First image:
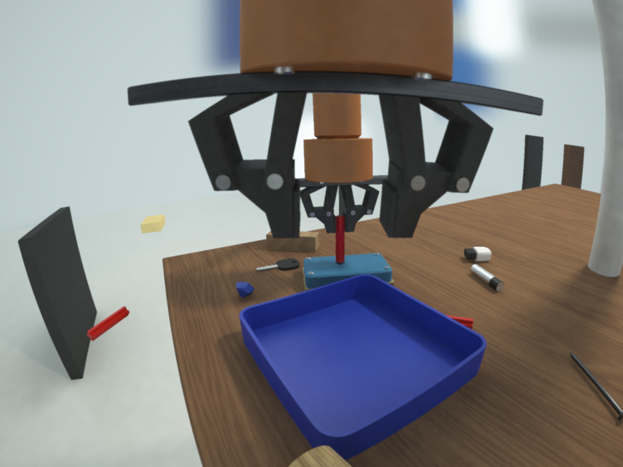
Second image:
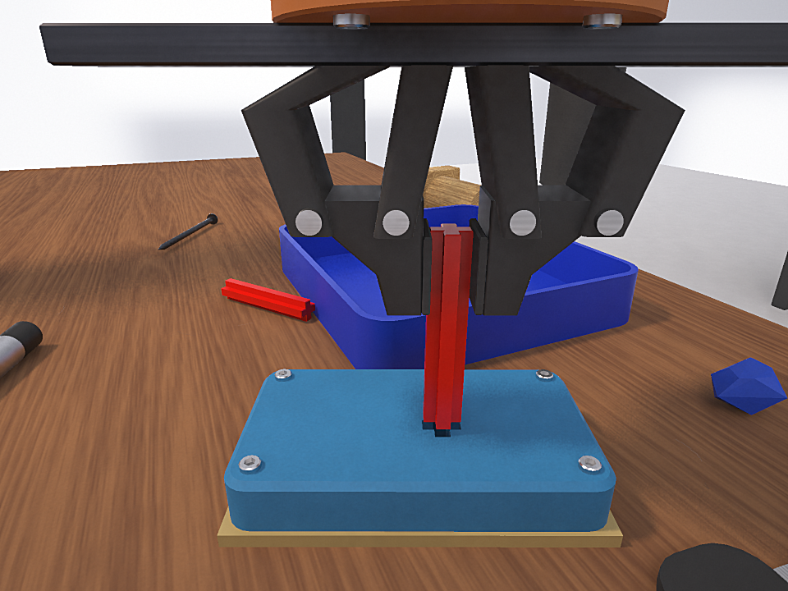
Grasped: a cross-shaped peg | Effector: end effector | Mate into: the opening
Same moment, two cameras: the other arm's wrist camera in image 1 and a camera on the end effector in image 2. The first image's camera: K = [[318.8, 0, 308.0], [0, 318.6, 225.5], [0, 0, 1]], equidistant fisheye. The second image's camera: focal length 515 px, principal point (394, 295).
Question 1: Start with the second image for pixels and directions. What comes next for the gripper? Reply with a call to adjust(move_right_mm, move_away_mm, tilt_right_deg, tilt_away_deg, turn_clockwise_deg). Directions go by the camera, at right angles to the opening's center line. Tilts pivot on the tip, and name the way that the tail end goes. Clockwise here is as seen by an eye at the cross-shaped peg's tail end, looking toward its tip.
adjust(0.0, -0.1, 0, 0, 0)
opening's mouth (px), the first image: (340, 262)
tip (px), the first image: (340, 261)
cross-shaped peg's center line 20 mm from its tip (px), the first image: (339, 241)
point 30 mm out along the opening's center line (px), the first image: (339, 233)
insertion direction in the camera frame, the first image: [0.04, 0.96, 0.29]
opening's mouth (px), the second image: (441, 424)
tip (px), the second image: (441, 418)
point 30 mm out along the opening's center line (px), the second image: (446, 307)
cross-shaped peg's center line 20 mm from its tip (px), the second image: (445, 342)
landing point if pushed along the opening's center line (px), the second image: (441, 424)
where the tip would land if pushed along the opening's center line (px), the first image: (340, 262)
